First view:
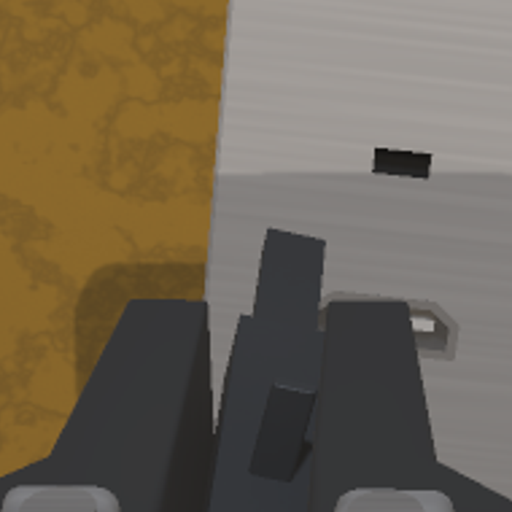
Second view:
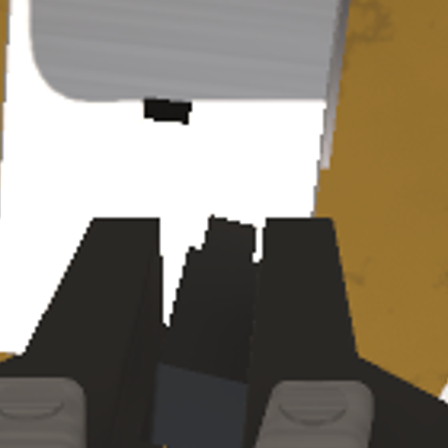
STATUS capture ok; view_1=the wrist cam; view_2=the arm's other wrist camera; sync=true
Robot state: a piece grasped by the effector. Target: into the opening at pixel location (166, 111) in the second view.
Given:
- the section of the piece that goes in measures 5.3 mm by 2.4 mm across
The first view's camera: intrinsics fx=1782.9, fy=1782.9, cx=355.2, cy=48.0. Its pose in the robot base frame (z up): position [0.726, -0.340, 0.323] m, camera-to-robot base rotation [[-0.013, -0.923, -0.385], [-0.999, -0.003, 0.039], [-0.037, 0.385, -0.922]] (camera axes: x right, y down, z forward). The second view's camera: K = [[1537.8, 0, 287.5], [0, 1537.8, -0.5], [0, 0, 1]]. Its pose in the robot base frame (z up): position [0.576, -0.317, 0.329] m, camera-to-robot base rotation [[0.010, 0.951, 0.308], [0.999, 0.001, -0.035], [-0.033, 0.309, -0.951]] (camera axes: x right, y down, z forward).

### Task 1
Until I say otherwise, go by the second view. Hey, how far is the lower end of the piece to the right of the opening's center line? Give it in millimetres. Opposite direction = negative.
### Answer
9.8
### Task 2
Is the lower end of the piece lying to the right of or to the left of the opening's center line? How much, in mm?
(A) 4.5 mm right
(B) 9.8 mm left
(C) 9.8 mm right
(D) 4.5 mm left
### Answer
C
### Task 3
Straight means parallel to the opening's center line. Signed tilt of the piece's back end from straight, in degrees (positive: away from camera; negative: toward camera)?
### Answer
-6°
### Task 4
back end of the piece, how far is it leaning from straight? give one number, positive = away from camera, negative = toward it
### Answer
-6°
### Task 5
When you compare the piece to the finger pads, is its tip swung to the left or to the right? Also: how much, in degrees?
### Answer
1 degree left
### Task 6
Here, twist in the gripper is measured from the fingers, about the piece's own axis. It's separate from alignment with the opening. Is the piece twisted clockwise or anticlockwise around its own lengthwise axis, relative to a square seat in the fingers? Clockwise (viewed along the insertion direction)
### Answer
clockwise
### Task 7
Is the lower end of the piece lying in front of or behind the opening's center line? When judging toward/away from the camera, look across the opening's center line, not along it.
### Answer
behind
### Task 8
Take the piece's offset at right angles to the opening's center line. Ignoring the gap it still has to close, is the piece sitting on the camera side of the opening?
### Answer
No
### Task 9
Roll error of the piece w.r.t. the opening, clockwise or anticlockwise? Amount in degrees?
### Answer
7 degrees clockwise
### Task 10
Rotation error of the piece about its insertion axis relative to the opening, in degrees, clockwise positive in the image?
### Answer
+7
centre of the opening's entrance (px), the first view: [402, 163]
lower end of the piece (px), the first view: [294, 243]
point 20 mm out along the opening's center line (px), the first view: [399, 260]
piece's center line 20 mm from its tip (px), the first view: [275, 390]
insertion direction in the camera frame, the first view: [0.04, -0.38, 0.92]
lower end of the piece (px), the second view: [231, 230]
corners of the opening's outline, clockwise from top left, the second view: [143, 96], [192, 102], [189, 124], [141, 119]
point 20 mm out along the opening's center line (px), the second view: [146, 182]
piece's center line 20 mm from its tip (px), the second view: [217, 305]
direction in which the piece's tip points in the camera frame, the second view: [0.03, -0.20, 0.98]
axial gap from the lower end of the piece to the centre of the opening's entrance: 23.7 mm
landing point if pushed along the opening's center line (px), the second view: [245, 140]
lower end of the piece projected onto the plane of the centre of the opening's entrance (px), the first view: [310, 129]
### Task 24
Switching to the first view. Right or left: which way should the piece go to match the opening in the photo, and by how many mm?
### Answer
Right, 9.5 mm
